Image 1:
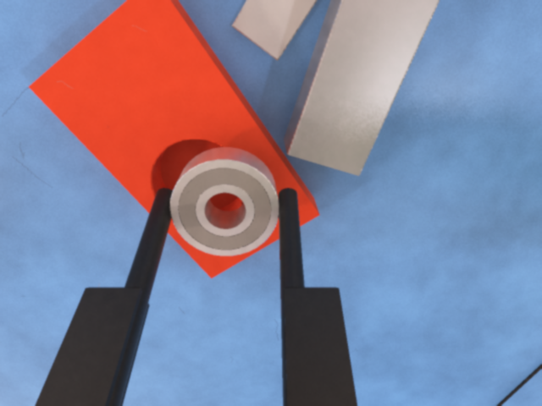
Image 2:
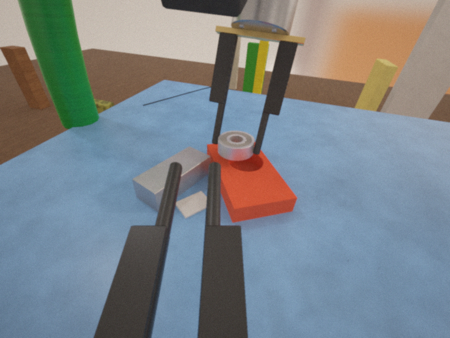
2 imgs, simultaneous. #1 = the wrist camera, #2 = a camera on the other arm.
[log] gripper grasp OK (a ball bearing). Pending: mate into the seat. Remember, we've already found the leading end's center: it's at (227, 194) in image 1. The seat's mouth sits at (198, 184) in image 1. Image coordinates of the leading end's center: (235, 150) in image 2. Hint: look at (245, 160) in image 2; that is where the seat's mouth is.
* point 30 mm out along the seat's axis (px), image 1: (187, 212)
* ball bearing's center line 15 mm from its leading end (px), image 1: (225, 209)
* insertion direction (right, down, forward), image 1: [-0.03, -0.44, 0.90]
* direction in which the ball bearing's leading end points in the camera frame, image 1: [-0.06, -0.43, 0.90]
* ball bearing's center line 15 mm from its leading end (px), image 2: (236, 140)
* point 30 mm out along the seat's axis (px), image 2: (248, 140)
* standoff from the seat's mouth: 11 mm
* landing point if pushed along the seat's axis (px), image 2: (234, 157)
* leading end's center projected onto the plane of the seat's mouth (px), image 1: (229, 185)
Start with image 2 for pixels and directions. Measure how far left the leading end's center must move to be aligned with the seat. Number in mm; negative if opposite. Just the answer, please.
-15
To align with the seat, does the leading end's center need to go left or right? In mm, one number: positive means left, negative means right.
-15
